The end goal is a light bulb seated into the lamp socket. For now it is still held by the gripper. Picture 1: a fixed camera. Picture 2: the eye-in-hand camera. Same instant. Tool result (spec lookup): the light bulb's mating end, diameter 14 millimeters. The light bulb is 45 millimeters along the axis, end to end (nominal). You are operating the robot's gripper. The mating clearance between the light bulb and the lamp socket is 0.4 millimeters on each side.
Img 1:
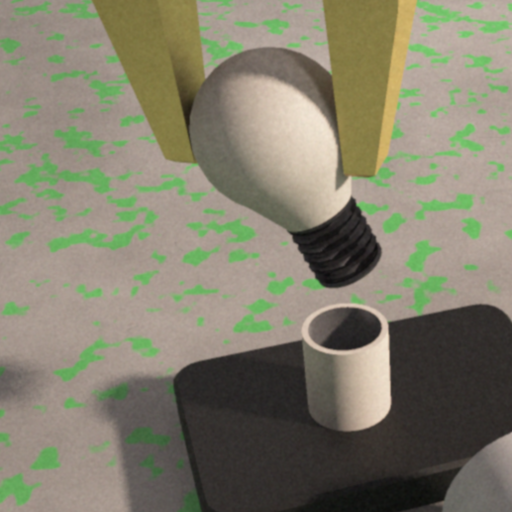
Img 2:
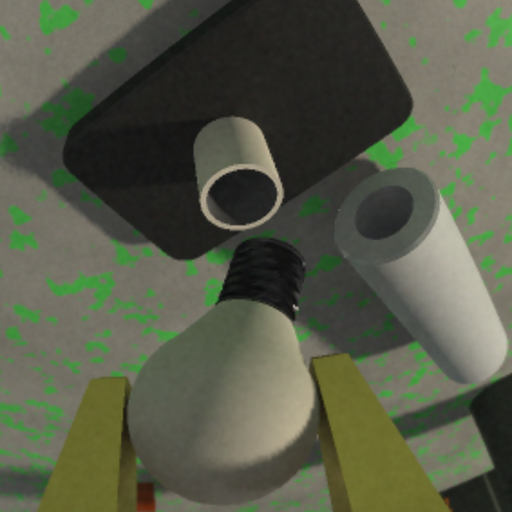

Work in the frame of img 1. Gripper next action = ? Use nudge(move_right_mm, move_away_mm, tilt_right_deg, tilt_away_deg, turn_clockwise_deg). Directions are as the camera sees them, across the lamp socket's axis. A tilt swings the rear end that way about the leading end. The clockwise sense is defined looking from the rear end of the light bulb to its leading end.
nudge(-1.8, 2.9, 24, -2, 0)
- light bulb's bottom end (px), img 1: (350, 266)
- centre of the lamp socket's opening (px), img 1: (344, 328)
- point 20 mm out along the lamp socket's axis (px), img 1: (339, 242)
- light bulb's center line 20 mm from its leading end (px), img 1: (301, 180)
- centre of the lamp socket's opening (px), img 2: (242, 198)
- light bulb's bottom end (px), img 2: (270, 260)
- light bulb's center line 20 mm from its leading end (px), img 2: (242, 354)
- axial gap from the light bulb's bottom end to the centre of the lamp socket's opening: 16.5 mm
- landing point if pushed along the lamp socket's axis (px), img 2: (255, 205)
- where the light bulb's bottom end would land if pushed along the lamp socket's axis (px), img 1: (354, 336)
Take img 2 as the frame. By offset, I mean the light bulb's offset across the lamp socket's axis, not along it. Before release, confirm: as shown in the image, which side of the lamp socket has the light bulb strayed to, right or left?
Right
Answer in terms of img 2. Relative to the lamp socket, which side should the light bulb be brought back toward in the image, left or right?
Left
